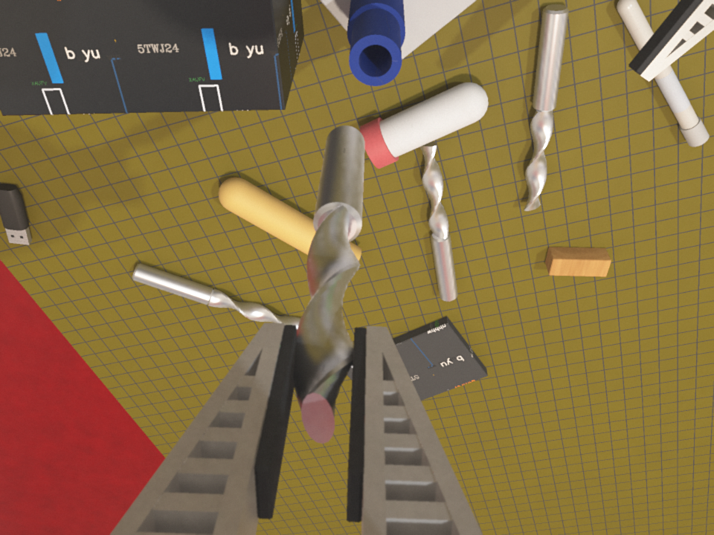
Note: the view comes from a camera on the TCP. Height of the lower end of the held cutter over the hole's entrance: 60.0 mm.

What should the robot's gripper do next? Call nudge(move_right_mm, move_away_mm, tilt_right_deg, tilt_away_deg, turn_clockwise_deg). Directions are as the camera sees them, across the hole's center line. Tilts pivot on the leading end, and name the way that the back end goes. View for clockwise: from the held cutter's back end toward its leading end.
nudge(8.1, -1.2, 0, 6, 0)
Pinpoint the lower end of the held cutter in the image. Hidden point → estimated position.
(345, 142)
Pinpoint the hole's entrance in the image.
(375, 61)
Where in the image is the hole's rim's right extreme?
(392, 62)
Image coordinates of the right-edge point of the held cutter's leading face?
(361, 143)
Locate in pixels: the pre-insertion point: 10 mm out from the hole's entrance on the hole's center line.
(375, 72)
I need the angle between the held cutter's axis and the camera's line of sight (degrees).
23
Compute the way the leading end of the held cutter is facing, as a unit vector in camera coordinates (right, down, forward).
[0.02, -0.56, 0.83]
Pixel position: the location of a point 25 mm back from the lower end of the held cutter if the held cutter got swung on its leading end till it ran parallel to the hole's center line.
(341, 187)
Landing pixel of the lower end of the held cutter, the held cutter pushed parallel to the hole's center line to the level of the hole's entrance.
(353, 62)
